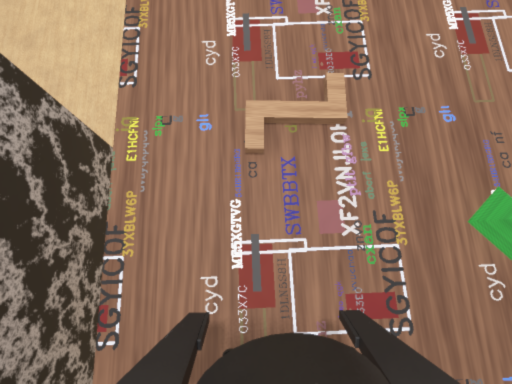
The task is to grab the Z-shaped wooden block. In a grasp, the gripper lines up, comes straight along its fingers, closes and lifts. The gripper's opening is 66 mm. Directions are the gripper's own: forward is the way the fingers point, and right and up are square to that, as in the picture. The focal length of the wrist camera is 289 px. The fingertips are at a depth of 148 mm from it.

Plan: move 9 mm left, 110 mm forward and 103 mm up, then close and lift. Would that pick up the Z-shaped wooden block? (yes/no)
yes

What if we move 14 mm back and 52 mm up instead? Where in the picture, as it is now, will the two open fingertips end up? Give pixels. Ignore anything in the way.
(201, 219) and (350, 218)

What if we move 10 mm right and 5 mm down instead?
(229, 325) and (358, 323)

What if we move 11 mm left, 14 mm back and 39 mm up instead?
(177, 249) and (323, 247)
